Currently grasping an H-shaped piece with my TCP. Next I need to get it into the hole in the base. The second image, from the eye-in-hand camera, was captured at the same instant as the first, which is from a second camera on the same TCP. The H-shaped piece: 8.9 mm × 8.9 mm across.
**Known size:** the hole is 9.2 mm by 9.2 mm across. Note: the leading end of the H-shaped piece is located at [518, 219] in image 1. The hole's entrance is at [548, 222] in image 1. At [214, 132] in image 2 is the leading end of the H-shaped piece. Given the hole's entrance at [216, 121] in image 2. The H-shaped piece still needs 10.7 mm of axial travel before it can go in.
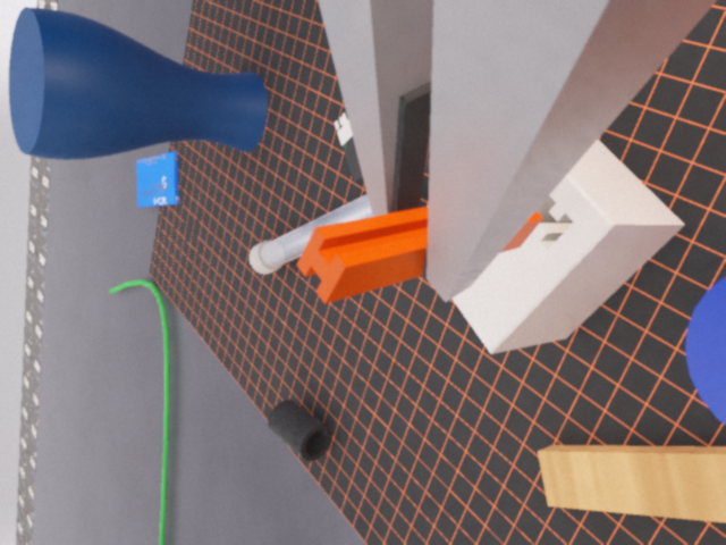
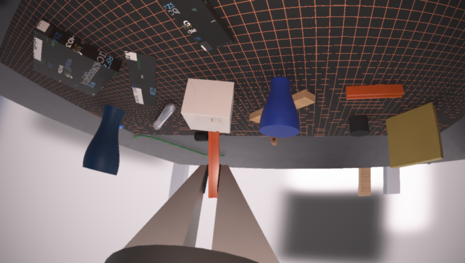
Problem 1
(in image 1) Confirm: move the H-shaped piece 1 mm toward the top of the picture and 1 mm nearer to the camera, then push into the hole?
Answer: Not yet. That move goes the wrong way. Tilt the H-shaped piece's back end 8° toward the top of the picture, pivoting on its tip. Move the H-shaped piece 1 mm toward the bottom of the picture and 1 mm nearer to the camera. Then slide it straight in.

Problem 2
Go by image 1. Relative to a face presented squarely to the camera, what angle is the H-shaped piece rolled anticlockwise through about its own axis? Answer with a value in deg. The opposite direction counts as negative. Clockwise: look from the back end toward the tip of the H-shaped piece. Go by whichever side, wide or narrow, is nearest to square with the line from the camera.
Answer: 35
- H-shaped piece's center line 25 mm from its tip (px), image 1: [444, 236]
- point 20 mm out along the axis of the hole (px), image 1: [493, 221]
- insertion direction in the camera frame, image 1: [0.76, -0.05, 0.65]
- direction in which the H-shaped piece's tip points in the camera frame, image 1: [0.73, -0.19, 0.66]
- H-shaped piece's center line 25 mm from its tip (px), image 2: [214, 161]
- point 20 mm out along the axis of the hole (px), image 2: [213, 142]
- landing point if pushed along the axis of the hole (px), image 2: [215, 121]
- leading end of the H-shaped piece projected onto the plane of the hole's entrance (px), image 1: [545, 219]

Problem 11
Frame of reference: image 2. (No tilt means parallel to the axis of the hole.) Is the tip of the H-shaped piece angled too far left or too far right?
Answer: Too far left
